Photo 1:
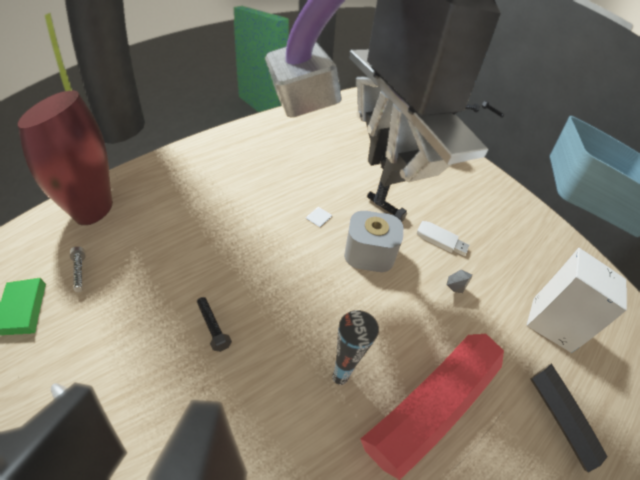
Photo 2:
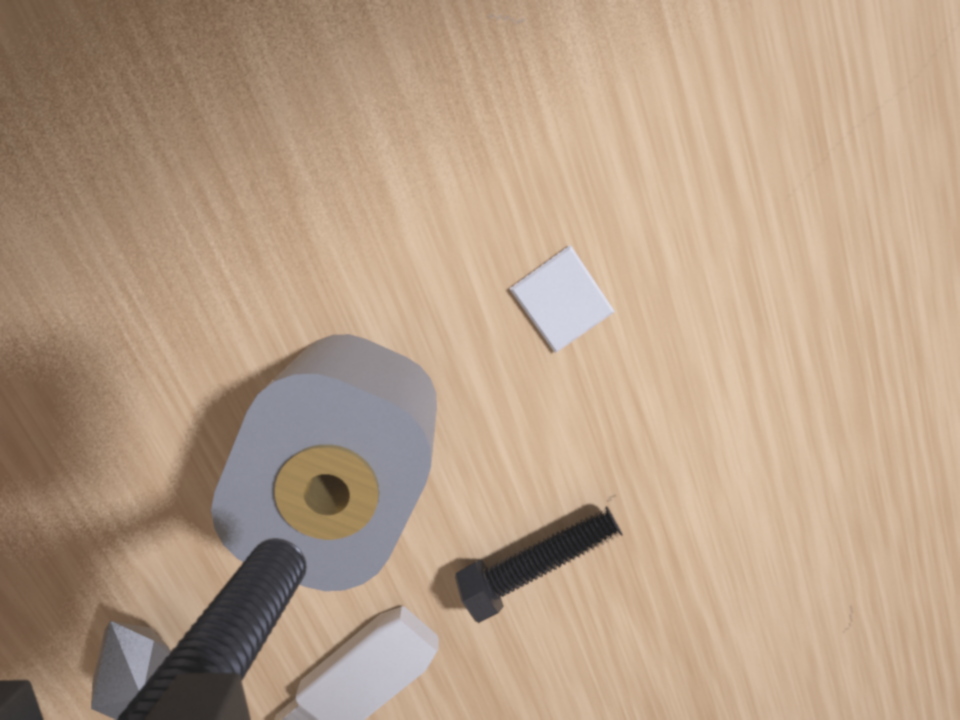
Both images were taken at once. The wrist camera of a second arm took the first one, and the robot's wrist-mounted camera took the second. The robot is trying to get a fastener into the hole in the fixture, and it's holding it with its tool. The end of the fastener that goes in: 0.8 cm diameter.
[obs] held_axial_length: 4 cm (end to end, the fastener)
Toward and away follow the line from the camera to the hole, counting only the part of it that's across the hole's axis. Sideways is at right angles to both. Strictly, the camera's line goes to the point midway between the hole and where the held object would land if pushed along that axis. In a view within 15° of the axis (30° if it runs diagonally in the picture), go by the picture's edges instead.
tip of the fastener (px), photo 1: (379, 201)
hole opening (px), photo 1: (376, 225)
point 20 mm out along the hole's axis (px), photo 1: (382, 206)
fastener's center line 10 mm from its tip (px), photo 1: (382, 192)
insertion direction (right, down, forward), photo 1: [-0.06, 0.65, 0.76]
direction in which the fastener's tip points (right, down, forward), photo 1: [-0.07, 0.56, 0.83]
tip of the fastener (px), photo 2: (279, 562)
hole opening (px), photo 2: (326, 494)
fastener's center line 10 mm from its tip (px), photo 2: (245, 611)
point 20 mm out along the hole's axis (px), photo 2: (296, 561)
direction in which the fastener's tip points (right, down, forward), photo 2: [0.07, -0.25, 0.97]
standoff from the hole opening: 25.2 mm
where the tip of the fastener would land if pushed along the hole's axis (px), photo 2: (321, 477)
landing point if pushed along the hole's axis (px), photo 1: (373, 226)
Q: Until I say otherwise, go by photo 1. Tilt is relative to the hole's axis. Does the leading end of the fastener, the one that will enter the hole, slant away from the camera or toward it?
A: away
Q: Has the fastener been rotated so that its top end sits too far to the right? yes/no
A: yes
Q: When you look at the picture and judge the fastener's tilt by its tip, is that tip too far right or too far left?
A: The tip is too far left.
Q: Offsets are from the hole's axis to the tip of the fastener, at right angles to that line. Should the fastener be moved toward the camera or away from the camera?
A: away from the camera
